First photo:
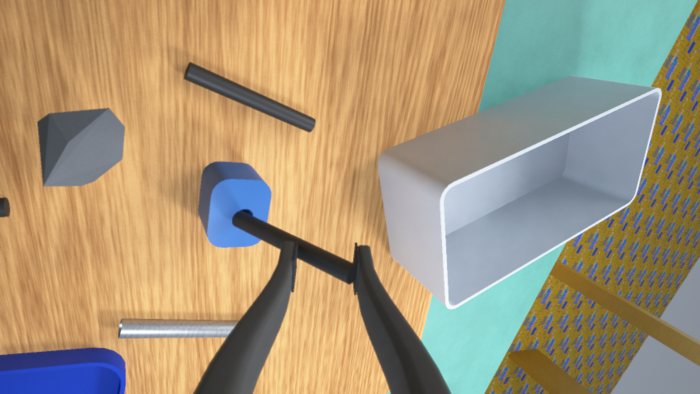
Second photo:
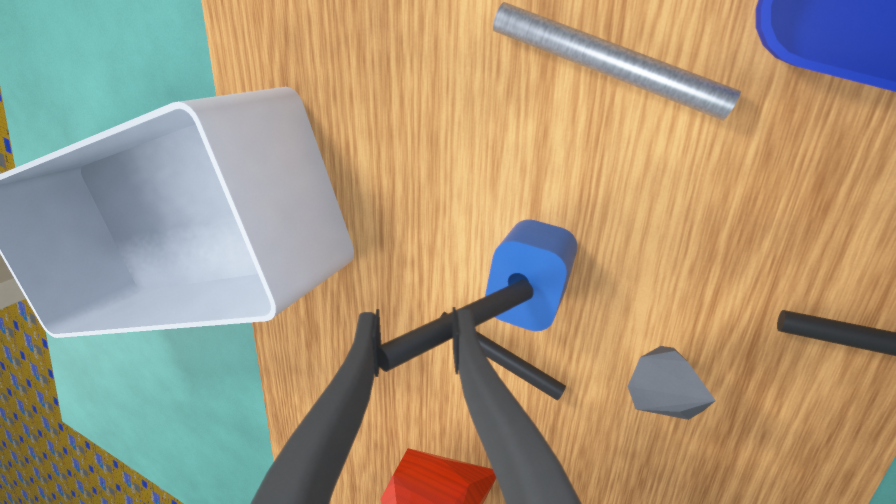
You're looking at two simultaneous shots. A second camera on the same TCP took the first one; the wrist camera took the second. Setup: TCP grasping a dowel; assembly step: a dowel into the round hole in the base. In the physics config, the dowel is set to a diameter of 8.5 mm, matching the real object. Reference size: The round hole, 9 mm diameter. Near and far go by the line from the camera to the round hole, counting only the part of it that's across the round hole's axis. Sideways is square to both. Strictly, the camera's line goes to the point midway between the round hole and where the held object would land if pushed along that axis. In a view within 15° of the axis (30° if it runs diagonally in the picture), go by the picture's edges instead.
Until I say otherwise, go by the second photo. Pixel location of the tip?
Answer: (525, 289)
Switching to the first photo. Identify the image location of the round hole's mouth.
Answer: (244, 216)
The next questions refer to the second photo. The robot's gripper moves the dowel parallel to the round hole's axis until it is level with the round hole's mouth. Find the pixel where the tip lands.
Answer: (526, 286)
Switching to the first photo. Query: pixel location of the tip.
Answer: (238, 218)
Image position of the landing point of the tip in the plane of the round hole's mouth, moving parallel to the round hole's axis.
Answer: (237, 216)
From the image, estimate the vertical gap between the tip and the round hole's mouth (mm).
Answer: 3 mm
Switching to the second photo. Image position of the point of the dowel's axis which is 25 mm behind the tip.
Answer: (481, 311)
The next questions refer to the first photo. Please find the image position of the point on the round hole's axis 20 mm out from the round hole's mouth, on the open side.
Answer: (255, 235)
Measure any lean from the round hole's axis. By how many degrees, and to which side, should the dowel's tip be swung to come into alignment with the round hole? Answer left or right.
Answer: 23 degrees, right
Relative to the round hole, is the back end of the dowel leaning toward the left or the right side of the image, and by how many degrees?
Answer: Toward the right side, 23 degrees
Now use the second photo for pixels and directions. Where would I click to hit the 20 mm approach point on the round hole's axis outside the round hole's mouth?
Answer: (504, 305)
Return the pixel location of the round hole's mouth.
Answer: (518, 282)
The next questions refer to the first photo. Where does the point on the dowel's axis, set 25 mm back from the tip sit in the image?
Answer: (274, 236)
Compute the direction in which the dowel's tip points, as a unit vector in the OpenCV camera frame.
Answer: [-0.80, -0.30, 0.52]
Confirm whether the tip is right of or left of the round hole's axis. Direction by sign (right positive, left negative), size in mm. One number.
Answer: -3
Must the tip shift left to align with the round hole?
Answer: no
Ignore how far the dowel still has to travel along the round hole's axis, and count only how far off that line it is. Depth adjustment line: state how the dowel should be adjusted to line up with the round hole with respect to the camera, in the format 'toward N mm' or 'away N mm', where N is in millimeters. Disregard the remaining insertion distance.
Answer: away 2 mm
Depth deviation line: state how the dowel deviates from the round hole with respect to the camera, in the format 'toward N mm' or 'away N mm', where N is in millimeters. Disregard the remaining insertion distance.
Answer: toward 2 mm
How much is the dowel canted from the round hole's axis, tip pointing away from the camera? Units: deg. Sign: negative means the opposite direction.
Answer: -11
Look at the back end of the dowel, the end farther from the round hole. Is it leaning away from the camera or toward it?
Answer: Away
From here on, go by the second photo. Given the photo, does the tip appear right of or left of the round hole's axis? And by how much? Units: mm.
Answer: right, 4 mm
